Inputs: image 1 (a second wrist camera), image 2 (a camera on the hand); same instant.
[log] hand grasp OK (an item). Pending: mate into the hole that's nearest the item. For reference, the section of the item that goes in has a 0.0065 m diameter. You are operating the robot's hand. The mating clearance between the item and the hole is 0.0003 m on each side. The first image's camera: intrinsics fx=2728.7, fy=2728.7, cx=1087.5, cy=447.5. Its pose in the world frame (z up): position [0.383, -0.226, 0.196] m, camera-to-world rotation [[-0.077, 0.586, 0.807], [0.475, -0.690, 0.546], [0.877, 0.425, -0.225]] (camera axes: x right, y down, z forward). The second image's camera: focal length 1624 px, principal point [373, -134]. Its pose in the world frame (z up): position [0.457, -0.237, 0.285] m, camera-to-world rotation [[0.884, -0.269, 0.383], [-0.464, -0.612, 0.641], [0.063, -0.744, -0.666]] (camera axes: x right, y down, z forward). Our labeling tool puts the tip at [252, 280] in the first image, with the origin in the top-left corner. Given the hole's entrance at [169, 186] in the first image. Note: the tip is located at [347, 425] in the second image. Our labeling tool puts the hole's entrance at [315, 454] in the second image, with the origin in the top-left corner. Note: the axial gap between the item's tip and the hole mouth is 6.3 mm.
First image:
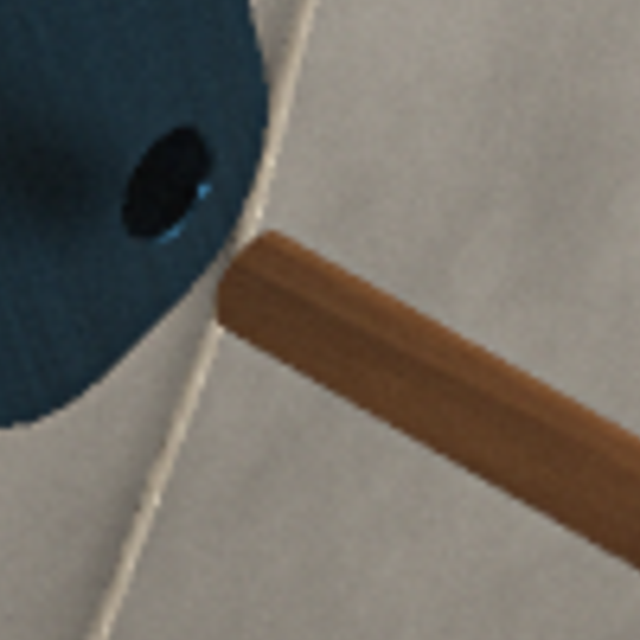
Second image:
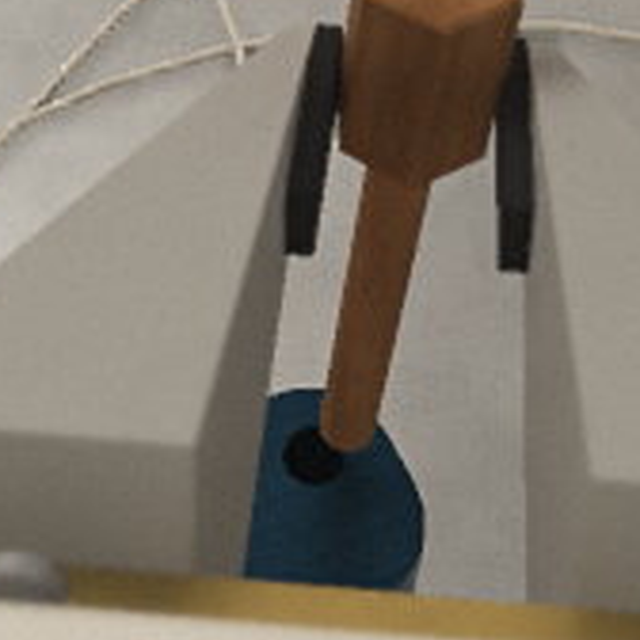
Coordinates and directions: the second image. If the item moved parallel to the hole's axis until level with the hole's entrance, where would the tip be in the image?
[344, 452]
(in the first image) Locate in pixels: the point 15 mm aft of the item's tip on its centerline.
[462, 401]
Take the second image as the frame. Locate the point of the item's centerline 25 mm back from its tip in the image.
[372, 303]
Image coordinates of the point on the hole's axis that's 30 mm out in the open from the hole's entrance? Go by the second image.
[326, 310]
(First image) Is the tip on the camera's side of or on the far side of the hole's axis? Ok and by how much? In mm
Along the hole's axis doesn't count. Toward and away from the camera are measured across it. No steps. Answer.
2.2 mm to the far side
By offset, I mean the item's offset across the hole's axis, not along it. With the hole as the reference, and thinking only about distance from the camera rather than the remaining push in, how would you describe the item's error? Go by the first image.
Further from the camera than the target
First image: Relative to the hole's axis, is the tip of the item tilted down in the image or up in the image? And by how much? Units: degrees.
3 degrees up
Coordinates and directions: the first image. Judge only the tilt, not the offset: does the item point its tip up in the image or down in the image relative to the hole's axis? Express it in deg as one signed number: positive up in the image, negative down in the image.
3
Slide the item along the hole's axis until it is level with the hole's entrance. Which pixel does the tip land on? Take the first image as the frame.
[165, 236]
